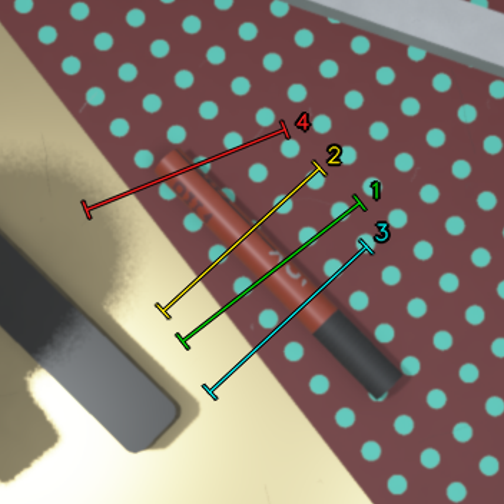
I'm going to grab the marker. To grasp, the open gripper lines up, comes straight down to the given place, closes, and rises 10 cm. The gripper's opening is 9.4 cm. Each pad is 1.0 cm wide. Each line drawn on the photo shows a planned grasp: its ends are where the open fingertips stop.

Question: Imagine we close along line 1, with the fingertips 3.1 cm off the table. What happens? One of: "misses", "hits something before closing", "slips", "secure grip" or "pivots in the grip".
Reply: misses
